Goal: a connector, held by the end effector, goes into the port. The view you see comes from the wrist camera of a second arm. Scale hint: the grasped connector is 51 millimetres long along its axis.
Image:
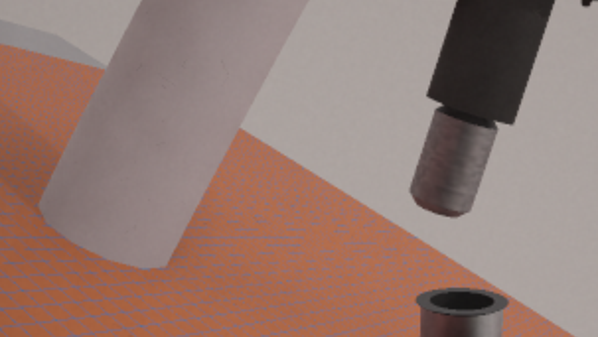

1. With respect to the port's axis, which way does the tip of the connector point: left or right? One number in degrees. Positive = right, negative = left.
-17

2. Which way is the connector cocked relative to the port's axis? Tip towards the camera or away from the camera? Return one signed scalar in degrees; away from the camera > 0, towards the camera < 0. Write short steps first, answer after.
If it were straight, the connector would be seen about 79° from end-on
It's seen about 78° from end-on
Its rear end leans 79 - 78 = 1° towards the camera, so its tip points away from the camera
So: 1

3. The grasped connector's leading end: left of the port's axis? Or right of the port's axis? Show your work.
Tip at (437, 209), port at (462, 300)
Gap along the axis ≈ 12.6 mm
Pushed straight in, it lands at (435, 300)
Its miss has a component of 26.8 px left
Scale that way ≈ 7.32 px/mm
Offset = 26.8 / 7.32 = 3.7 mm
So: left
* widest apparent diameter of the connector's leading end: 45 px
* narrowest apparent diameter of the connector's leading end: 9 px
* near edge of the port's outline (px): (462, 310)
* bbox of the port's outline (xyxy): [429, 291, 494, 310]
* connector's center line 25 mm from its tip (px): (496, 29)
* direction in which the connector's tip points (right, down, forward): [-0.30, 0.91, 0.28]
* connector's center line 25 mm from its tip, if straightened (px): (440, 20)
